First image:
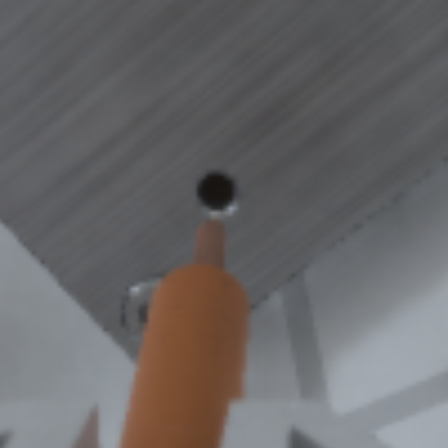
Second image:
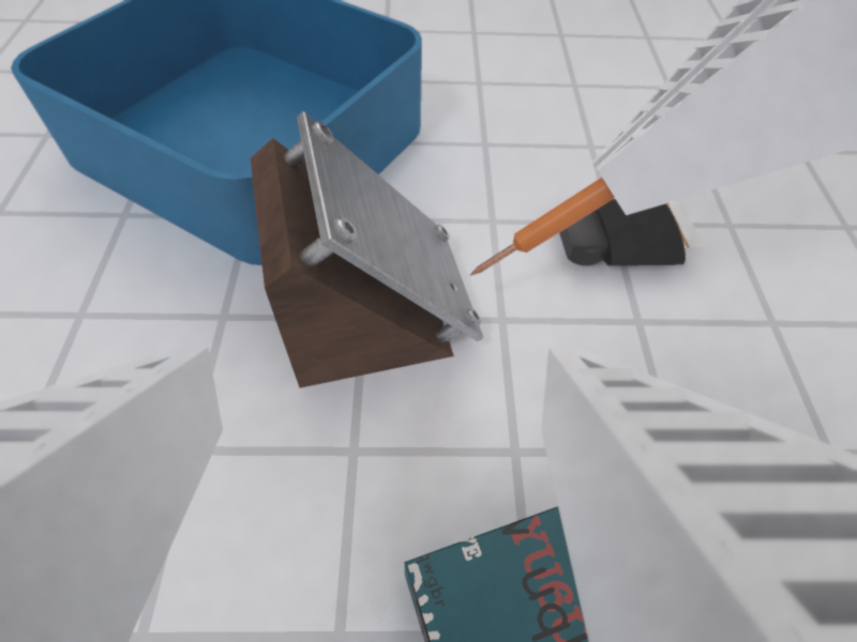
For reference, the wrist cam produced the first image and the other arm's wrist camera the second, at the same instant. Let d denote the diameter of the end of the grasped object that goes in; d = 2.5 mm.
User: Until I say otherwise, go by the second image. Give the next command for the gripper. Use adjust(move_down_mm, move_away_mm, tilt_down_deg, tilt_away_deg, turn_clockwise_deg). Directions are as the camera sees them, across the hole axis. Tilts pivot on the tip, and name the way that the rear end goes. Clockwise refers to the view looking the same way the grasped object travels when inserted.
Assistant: adjust(0.0, -0.2, 0, -1, 0)
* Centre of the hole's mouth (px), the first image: (216, 193)
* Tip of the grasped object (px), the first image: (214, 218)
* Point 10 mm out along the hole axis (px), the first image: (208, 233)
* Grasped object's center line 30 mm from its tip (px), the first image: (190, 375)
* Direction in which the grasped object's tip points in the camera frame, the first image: [-0.01, -0.40, 0.91]
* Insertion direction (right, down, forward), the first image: [0.00, -0.40, 0.92]
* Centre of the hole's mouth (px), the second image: (453, 286)
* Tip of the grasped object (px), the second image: (469, 275)
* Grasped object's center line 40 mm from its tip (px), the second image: (581, 204)
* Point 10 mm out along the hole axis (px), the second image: (478, 269)
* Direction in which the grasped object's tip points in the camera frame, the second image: [-0.80, 0.49, 0.35]
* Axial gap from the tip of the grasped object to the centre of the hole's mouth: 6.5 mm
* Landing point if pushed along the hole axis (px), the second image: (453, 286)
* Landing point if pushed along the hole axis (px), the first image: (218, 193)
